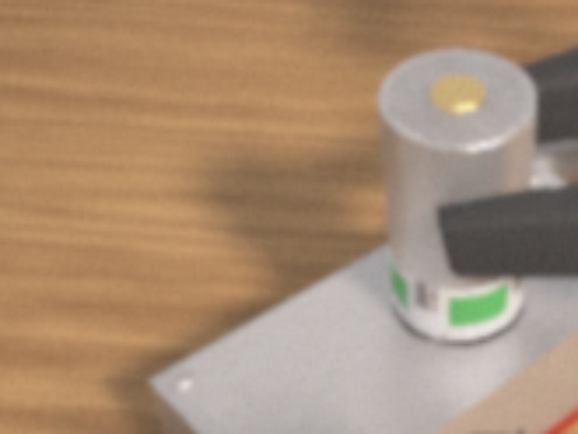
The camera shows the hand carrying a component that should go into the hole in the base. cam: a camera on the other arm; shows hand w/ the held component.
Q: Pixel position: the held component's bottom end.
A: (458, 289)
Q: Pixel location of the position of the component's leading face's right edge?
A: (524, 288)
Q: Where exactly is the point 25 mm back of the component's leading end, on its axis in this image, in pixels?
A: (458, 218)
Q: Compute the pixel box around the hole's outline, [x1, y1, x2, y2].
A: [391, 254, 524, 346]
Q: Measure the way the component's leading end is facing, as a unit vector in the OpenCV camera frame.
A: [-0.03, 0.68, 0.73]
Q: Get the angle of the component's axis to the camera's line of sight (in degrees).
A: 41
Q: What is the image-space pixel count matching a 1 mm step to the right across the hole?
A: 4.0
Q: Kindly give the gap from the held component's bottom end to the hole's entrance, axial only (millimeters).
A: 3
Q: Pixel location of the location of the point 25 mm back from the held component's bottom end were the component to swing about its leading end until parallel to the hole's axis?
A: (457, 211)
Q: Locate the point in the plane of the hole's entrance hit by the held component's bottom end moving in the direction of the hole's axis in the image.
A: (458, 299)
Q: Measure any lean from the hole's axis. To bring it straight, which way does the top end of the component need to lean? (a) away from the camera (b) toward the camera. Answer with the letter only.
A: a
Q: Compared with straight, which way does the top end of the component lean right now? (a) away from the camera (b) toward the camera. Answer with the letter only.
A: b
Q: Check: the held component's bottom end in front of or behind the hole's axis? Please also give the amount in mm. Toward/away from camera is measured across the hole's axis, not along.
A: 0 mm
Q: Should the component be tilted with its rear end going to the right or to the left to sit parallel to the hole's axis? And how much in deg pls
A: 0°
